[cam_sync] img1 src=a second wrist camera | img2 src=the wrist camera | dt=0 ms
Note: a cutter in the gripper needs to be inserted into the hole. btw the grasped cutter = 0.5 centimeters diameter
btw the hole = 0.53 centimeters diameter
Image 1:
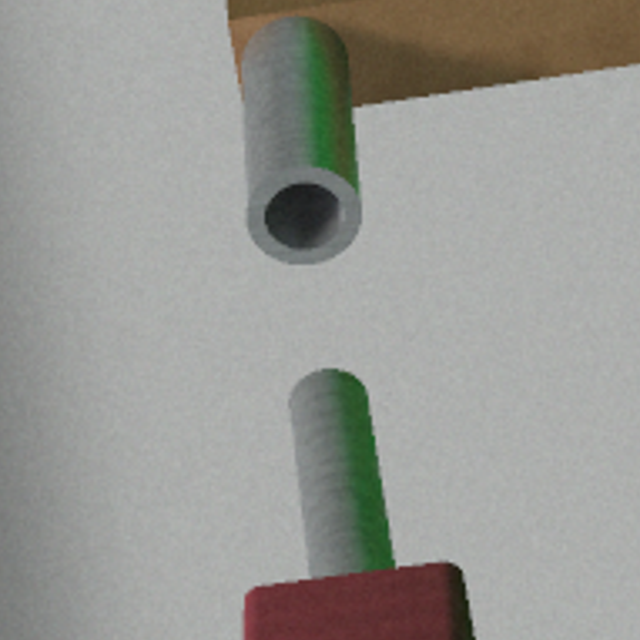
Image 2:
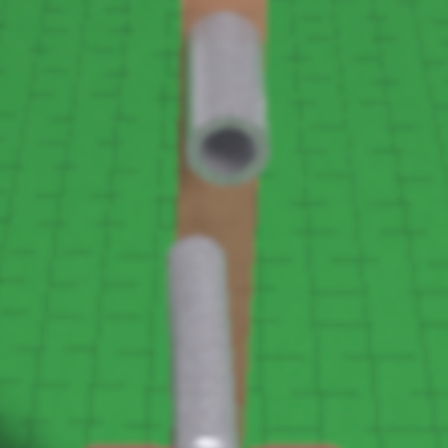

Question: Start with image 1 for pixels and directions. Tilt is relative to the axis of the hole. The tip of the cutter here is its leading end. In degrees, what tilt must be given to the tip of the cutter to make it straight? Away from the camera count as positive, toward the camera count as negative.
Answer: -2°
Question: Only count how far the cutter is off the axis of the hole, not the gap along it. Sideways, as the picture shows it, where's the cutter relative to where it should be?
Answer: Too far right
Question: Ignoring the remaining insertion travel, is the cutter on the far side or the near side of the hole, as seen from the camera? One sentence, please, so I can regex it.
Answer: It is on the far side.
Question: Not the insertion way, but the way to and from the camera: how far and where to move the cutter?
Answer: 3.1 mm closer to the camera
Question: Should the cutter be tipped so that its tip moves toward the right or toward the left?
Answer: Its tip should move toward the right.
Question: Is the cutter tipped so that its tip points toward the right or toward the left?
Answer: Its tip points toward the left.
